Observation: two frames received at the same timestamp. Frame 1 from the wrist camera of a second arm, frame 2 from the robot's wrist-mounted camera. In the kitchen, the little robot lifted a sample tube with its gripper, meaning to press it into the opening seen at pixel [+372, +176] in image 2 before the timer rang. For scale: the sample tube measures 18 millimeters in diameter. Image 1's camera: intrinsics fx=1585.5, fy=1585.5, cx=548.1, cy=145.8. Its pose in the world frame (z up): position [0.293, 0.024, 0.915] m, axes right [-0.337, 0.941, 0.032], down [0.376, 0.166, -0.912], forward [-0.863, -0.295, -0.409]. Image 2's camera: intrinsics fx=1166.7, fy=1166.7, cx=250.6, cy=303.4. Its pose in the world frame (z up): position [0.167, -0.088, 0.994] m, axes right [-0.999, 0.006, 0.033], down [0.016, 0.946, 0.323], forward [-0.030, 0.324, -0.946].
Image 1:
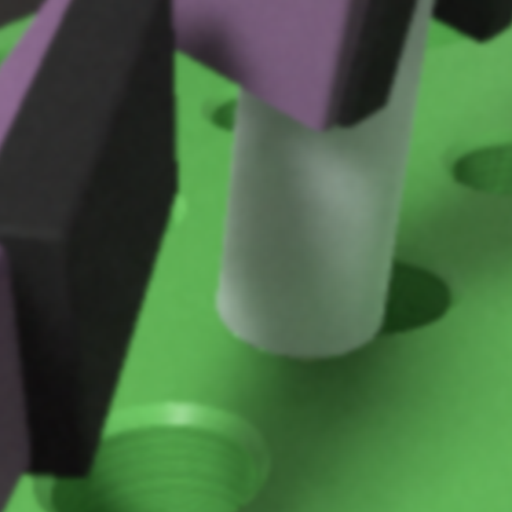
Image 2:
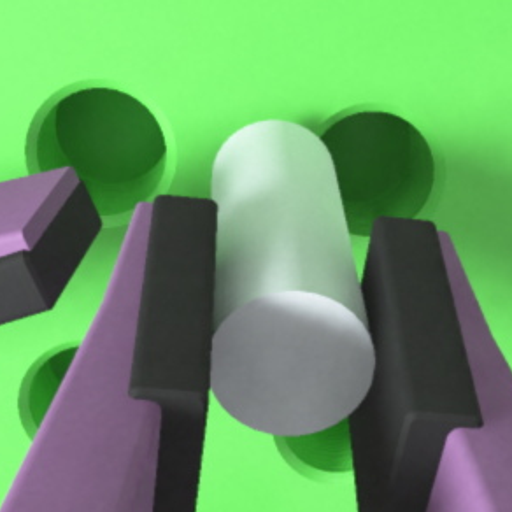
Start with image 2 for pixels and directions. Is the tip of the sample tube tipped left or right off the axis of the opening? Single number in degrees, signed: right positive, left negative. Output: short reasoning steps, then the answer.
Tip at [273, 176]
50 mm back along its center line: [289, 348]
If it were straight, that would be at [297, 279]
The difference has a component of 6.7 px left
At about 9.26 px/mm, that's 6.7 / 9.26 = 0.7 mm
Its back end leans asin(0.7 / 50) = 1° that way, so its tip points right
So: 1

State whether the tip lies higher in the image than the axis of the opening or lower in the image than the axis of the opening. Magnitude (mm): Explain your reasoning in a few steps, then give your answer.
Tip at [273, 176], opening at [372, 176]
Gap along the axis ≈ 4.1 mm
Pushed straight in, it lands at [271, 170]
Its miss has a component of 7.4 px up in the image
Scale that way ≈ 6.52 px/mm
Offset = 7.4 / 6.52 = 1.1 mm
So: Higher, 1.1 mm

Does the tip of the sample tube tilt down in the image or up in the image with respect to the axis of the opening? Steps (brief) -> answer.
Tip at [273, 176]
50 mm back along its center line: [289, 348]
If it were straight, that would be at [297, 279]
The difference has a component of 71.1 px down in the image
At about 8.75 px/mm, that's 71.1 / 8.75 = 8.1 mm
Its back end leans asin(8.1 / 50) = 9° that way, so its tip points up in the image
So: Up

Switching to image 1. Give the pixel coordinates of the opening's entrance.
[370, 286]

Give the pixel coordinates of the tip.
[299, 314]

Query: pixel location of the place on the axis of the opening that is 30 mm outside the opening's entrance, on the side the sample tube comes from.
[366, 50]

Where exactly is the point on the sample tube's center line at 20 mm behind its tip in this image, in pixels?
[320, 157]

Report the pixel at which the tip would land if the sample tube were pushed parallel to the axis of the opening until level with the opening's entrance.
[301, 346]

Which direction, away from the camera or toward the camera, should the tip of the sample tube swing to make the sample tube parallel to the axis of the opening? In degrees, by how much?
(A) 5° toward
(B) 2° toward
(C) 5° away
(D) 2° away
A

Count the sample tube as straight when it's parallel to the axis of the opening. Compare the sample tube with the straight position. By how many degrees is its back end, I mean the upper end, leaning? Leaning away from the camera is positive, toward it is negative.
-5°
